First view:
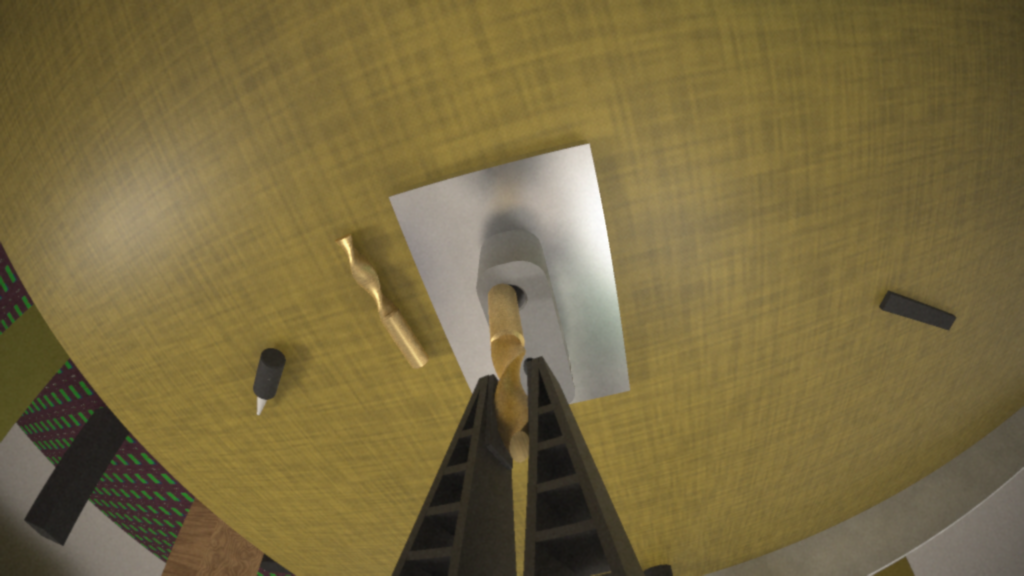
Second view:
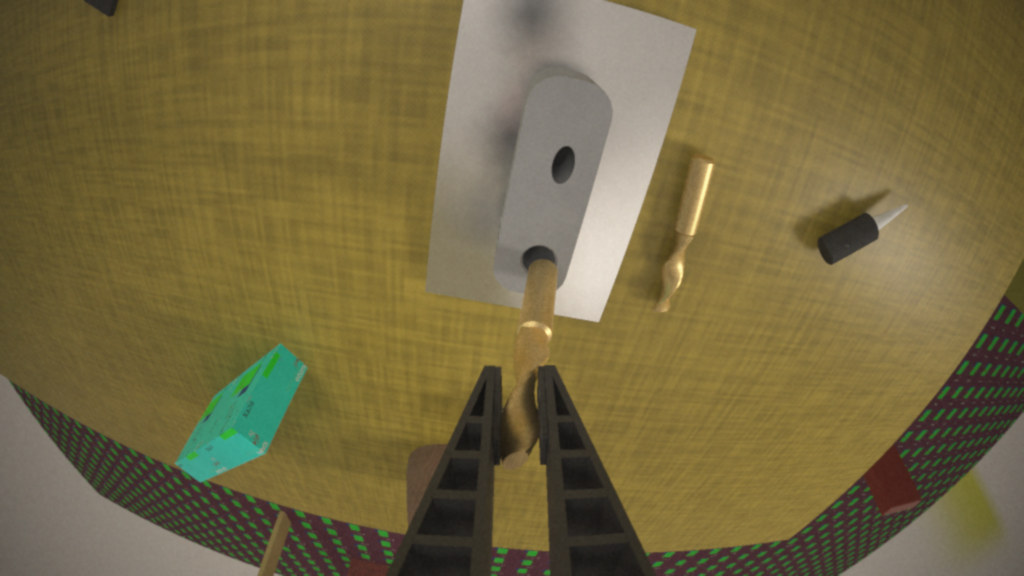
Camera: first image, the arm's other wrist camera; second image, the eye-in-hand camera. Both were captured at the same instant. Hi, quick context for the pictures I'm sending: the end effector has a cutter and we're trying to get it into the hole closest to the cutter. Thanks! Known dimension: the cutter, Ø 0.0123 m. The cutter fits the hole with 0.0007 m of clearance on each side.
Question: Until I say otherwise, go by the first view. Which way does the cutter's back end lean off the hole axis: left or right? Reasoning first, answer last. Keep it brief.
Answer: Leading end at x=501, y=295
50 mm back along its center line: x=509, y=361
If it were straight, that would be at x=500, y=372
The difference has a component of 8.7 px right
At about 2.94 px/mm, that's 8.7 / 2.94 = 3.0 mm
Its back end leans asin(3.0 / 50) = 3° that way, so its leading end points left
Answer: Right
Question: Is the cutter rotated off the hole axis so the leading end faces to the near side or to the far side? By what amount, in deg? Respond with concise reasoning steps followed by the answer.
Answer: If it were straight, the cutter would be seen about 32° from end-on
It's seen about 27° from end-on
Its back end leans 32 - 27 = 5° to the near side, so its leading end points to the far side
Answer: 5° to the far side
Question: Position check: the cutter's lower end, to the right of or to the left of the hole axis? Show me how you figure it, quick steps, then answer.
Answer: Leading end at x=501, y=295, hole at x=509, y=299
Gap along the axis ≈ 0.7 mm
Pushed straight in, it lands at x=501, y=294
Its miss has a component of 8.0 px left
Scale that way ≈ 2.27 px/mm
Offset = 8.0 / 2.27 = 3.5 mm
Answer: Left
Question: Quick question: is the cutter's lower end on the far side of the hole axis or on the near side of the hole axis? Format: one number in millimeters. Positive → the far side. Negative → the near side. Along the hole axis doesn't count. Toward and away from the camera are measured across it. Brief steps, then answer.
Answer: The first view: leading end at x=501, y=295, hole at x=509, y=299
The second view: leading end at x=543, y=269, hole at x=538, y=261
Let g be the gap along the axis, d the offset away from the first view's camera, and s the offset to the right in the first view
s ≈ -3.5 mm
In the first view it looks -1.8 mm out along the axis: 0.54 g + 0.84 d + 0.01 s = -1.8
In the second view it looks 3.7 mm out along the axis: 0.51 g - 0.75 d - 0.41 s = 3.7
Solving: g = 0.7 mm, d = -2.5 mm
Answer: -2.5
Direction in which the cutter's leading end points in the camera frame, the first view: [-0.07, -0.43, 0.90]
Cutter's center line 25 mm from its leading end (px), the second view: x=538, y=308
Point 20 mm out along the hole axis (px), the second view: x=539, y=288
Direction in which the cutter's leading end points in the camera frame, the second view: [0.14, -0.61, 0.78]
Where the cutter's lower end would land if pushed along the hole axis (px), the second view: x=543, y=268
